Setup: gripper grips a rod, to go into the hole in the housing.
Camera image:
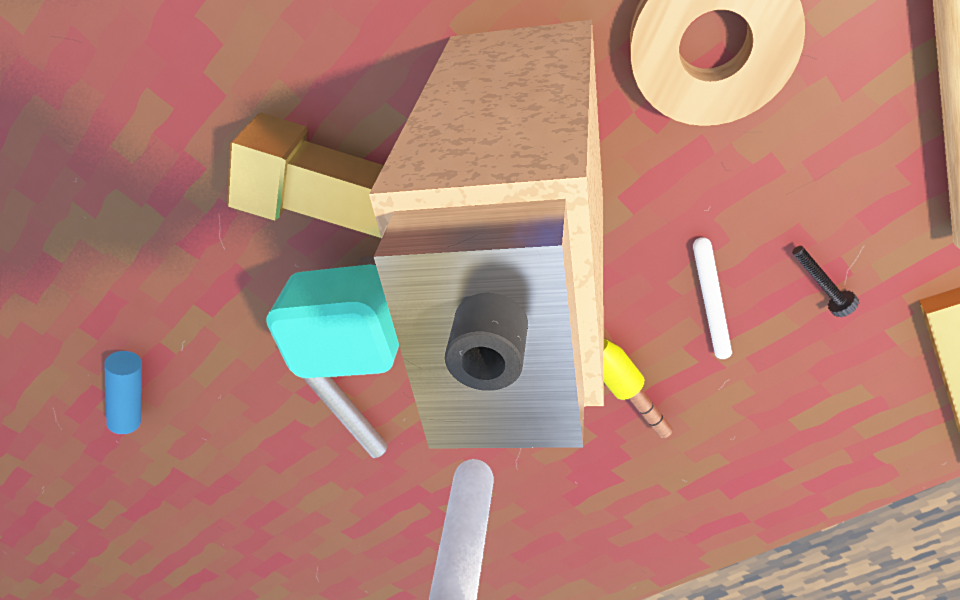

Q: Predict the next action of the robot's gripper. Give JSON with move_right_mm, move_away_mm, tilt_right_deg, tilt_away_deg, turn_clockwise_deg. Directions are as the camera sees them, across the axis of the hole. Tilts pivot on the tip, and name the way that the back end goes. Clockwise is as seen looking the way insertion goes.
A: {"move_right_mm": -1.8, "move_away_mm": -0.4, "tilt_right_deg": 0, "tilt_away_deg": 0, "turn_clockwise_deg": 0}
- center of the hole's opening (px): [483, 363]
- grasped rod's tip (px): [476, 464]
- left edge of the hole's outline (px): [461, 359]
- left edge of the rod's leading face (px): [467, 462]
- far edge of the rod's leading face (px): [475, 470]
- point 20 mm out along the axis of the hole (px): [466, 452]
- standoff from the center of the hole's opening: 21 mm
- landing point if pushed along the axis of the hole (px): [493, 367]
